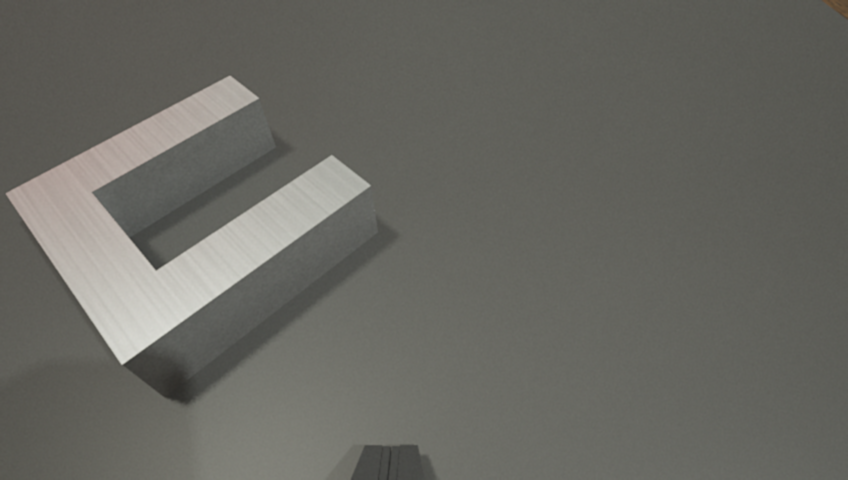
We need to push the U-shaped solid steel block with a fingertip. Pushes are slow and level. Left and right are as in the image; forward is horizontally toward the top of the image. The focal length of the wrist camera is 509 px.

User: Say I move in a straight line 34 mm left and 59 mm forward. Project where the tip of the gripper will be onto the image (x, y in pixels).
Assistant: [286, 245]

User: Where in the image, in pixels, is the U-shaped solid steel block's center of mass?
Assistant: [184, 224]

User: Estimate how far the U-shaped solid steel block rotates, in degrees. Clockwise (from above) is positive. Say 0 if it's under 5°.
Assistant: -12

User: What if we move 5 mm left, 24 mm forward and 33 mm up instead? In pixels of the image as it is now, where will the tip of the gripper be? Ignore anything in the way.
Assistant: [358, 290]

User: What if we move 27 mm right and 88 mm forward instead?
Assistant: [482, 172]

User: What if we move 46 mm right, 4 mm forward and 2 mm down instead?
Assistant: [589, 436]
